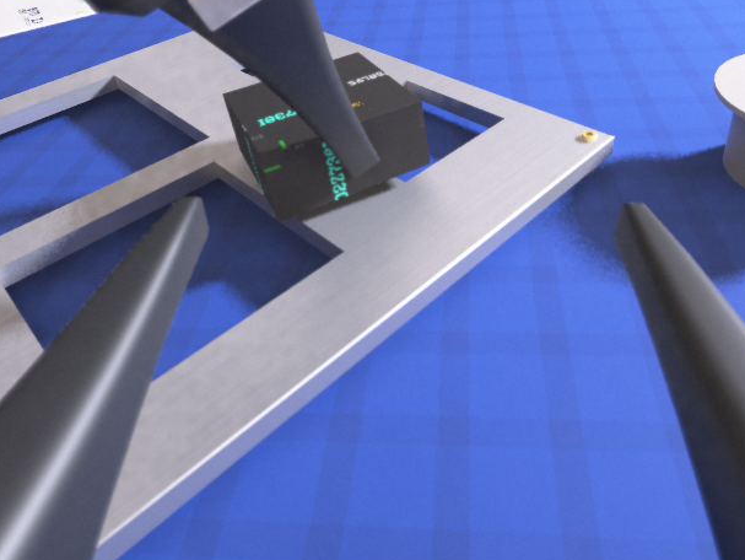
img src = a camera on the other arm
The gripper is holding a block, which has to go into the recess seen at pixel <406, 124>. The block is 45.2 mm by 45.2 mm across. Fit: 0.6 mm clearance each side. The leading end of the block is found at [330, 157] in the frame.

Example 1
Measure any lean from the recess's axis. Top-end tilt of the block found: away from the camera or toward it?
The top end is tilted 2° away from the camera.
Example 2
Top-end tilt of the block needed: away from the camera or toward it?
The top end needs tilting 2° toward the camera.
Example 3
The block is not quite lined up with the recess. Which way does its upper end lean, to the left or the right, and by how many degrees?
To the left, 3°
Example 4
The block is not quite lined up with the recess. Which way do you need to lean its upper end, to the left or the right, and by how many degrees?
To the right, 3°
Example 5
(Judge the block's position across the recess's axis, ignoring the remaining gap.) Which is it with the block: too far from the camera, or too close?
Too close to the camera, 19.1 mm.
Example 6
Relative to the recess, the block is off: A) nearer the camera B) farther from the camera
A
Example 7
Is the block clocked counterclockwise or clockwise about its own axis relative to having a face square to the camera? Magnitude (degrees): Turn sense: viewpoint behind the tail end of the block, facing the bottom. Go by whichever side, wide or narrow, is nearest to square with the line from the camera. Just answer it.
counterclockwise, 14°
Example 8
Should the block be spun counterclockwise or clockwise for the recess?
Counterclockwise
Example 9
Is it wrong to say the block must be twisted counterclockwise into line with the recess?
No
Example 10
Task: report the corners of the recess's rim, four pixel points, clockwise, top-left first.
[308, 130], [406, 80], [505, 118], [405, 182]
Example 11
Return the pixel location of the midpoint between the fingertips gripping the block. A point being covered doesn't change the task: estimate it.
[333, 127]
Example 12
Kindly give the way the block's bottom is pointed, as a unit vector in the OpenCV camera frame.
[0.13, 0.85, 0.50]
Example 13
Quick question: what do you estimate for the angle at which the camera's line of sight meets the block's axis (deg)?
60°
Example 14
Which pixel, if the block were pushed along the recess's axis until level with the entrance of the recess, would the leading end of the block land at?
[331, 166]
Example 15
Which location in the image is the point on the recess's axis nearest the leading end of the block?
[405, 116]
